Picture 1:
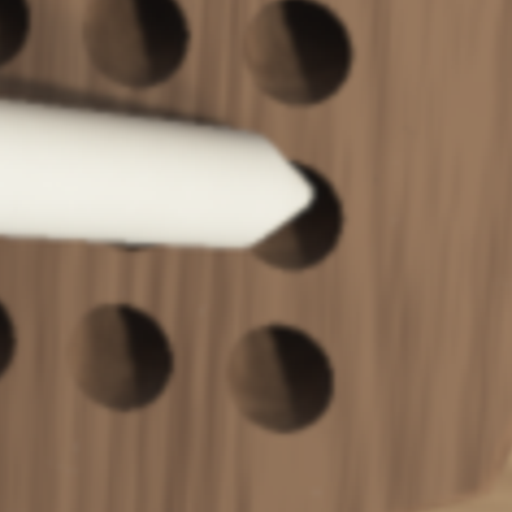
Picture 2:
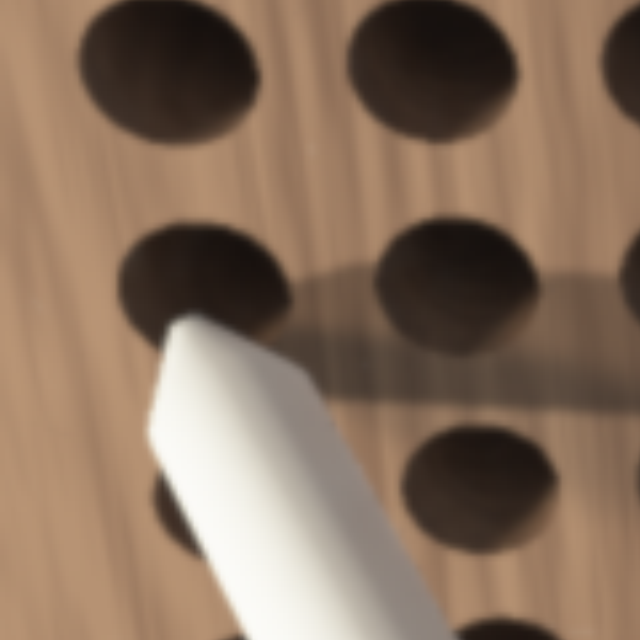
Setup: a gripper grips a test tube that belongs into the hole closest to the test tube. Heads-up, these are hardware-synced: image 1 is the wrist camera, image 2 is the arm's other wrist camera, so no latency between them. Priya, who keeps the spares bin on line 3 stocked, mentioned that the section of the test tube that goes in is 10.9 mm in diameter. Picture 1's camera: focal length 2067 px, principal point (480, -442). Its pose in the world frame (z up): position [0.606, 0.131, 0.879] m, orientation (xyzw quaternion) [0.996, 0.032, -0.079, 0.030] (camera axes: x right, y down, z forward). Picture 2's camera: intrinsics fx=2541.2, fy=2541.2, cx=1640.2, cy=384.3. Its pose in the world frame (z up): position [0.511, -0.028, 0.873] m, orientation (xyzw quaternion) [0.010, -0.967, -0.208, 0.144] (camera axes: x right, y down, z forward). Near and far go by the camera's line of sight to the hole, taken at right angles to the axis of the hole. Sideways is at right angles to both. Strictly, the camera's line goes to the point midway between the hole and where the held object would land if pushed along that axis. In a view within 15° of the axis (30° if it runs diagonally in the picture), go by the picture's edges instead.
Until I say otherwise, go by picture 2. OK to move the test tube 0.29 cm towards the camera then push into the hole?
Not yet. Swing the test tube's back end 31 degrees left and 3 degrees towards the camera, pivoting on its tip. Then make that move, and slide it straight in.
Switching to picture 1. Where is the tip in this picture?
(299, 194)
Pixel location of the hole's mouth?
(289, 215)
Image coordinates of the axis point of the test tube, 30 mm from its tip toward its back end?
(100, 176)
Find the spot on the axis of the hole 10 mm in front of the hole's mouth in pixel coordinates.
(263, 253)
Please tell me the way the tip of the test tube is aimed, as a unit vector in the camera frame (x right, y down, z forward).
[0.53, 0.30, 0.79]
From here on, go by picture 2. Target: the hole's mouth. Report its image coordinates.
(205, 293)
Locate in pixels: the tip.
(190, 332)
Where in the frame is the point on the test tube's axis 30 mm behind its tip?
(334, 601)
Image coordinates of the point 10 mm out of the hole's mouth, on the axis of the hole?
(174, 346)
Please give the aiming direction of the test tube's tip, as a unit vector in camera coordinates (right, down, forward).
[-0.61, -0.62, 0.50]
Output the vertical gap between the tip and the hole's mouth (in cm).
0.09 cm
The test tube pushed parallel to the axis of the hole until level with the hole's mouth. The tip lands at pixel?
(193, 327)
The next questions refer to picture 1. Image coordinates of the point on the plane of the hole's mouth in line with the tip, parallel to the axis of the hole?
(301, 191)
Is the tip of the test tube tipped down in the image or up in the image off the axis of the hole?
down
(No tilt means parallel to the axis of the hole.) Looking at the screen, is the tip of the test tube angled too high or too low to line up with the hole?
Too low
